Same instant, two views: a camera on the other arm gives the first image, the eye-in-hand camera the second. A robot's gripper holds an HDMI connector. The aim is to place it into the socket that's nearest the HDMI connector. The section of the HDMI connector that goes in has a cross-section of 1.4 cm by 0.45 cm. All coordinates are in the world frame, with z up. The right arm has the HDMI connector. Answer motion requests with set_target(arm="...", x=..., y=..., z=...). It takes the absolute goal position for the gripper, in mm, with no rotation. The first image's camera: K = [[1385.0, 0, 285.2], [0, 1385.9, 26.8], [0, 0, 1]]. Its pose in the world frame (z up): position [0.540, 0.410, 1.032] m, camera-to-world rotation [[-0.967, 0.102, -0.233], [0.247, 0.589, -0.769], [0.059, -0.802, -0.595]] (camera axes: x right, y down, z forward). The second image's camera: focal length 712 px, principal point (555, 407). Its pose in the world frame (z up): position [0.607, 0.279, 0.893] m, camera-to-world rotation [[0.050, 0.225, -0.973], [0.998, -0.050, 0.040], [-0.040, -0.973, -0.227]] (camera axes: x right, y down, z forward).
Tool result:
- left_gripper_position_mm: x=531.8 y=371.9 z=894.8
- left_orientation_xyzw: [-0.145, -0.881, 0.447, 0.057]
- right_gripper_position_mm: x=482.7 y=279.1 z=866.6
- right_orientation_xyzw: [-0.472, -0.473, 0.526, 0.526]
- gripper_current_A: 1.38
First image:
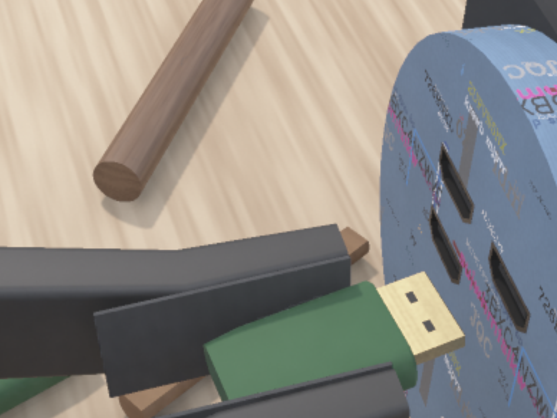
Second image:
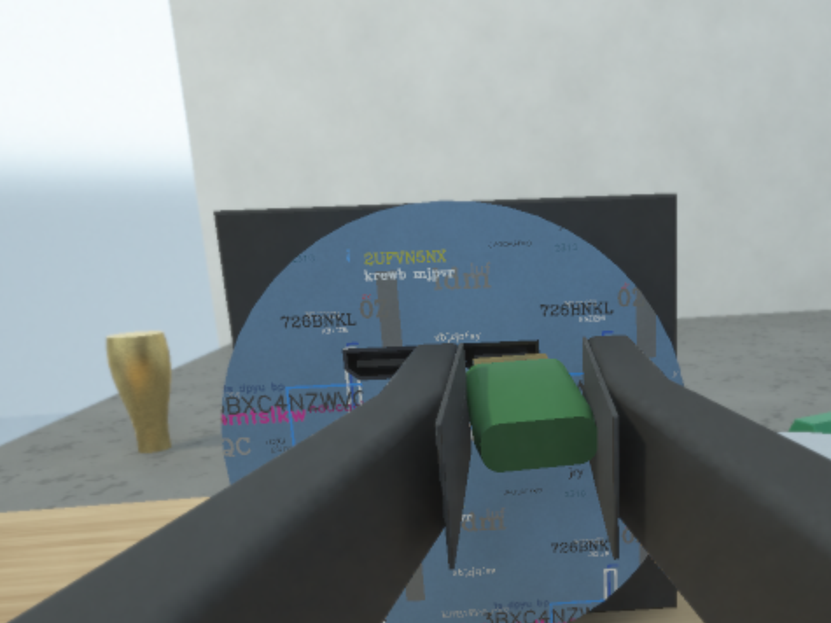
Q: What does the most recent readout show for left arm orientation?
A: [-0.145, -0.881, 0.447, 0.057]
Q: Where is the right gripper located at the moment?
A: x=482.7 y=279.1 z=866.6
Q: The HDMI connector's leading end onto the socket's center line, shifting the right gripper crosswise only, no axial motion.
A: set_target(arm="right", x=482.7, y=277.0, z=866.6)
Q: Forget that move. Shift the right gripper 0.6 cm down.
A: set_target(arm="right", x=482.7, y=279.1, z=860.6)
